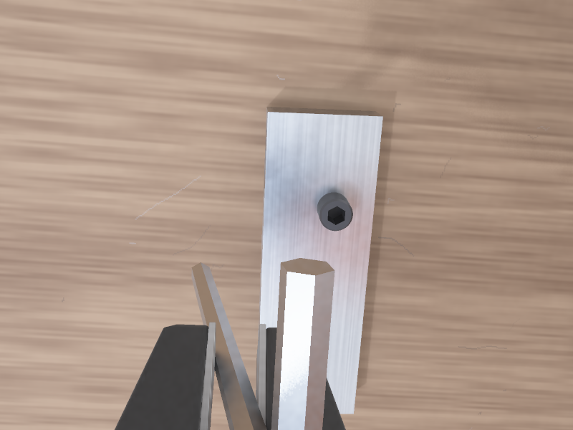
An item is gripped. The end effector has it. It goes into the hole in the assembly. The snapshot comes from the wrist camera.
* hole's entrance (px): (336, 215)
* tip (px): (200, 271)
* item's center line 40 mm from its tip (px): (232, 377)
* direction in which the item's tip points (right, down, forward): [-0.23, -0.24, 0.94]
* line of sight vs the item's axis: 19.9 deg
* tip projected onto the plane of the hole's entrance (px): (207, 237)
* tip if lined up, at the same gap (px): (350, 246)
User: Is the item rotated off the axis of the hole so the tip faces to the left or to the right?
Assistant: left
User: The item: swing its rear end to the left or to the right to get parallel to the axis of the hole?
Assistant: left
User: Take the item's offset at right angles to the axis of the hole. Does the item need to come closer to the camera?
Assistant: Yes.
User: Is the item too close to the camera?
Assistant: No.
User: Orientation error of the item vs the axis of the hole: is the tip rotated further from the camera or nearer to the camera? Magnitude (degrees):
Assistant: further, 2.9 deg
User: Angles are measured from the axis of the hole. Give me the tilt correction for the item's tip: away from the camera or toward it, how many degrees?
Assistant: Toward the camera, 2.9°
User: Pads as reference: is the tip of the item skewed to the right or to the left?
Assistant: left
